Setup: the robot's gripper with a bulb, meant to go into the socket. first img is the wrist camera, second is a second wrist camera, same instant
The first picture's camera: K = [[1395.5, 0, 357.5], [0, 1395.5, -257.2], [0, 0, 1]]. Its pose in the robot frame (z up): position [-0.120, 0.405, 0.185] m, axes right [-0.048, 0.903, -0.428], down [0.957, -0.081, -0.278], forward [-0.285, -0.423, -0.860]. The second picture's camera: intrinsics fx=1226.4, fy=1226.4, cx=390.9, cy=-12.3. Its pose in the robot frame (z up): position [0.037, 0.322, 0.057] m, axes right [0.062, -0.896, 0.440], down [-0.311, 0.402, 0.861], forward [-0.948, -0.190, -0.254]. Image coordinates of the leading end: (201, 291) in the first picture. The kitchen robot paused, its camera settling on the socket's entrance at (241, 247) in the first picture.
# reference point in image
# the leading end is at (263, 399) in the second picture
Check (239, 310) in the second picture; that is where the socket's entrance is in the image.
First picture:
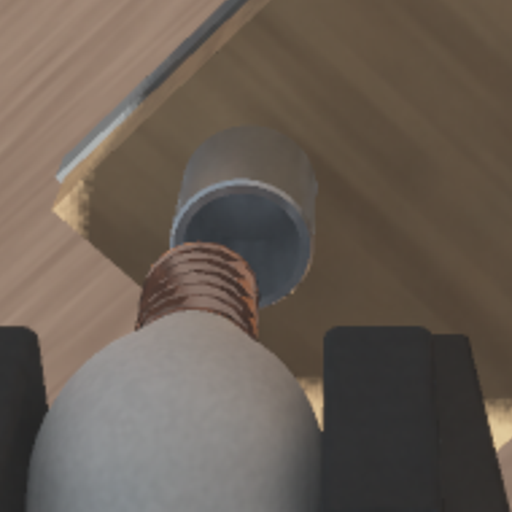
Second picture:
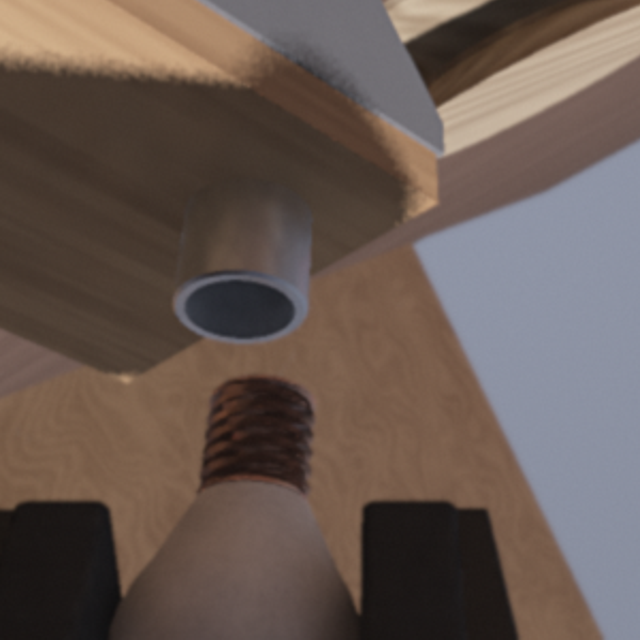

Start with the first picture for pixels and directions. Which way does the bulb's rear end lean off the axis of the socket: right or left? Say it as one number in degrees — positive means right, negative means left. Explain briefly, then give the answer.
Leading end at (201, 291)
20 mm back along its center line: (185, 427)
If it were straight, that would be at (178, 425)
The difference has a component of 7.2 px right
At about 11.56 px/mm, that's 7.2 / 11.56 = 0.6 mm
Its rear end leans asin(0.6 / 20) = 2° that way, so its leading end points left
=> 2
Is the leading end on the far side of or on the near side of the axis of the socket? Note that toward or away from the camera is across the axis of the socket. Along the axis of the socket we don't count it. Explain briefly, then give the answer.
The first picture: leading end at (201, 291), socket at (241, 247)
The second picture: leading end at (263, 399), socket at (239, 310)
Let g be the gap along the axis, d the offset away from the first picture's camera, and s the offset to the right in the first picture
s ≈ -3.5 mm
In the first picture it looks 4.5 mm out along the axis: 0.52 g + 0.86 d + 0.02 s = 4.5
In the second picture it looks 9.3 mm out along the axis: 0.86 g - 0.51 d - 0.01 s = 9.3
Solving: g = 10.2 mm, d = -0.9 mm
=> Near side
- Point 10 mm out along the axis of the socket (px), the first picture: (234, 301)
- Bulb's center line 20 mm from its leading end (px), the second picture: (243, 588)
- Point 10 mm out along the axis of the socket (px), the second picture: (232, 391)
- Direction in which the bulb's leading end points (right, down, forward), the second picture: [0.02, -0.69, 0.73]
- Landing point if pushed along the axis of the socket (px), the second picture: (269, 316)
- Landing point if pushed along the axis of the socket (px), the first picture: (210, 236)
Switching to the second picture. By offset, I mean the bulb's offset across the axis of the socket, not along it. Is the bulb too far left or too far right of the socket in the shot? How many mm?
Right, 3.5 mm
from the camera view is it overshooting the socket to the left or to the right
to the right
